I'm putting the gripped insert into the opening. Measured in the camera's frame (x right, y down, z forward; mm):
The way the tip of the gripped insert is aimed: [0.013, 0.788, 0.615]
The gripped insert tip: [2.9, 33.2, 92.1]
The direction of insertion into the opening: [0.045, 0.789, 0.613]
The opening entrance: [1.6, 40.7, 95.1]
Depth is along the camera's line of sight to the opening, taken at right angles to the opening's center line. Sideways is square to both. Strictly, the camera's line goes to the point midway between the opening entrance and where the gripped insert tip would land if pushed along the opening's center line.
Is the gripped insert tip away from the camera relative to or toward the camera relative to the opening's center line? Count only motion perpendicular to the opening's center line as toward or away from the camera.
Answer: Away
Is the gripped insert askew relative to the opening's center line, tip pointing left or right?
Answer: Left
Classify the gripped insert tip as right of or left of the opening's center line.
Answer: Right
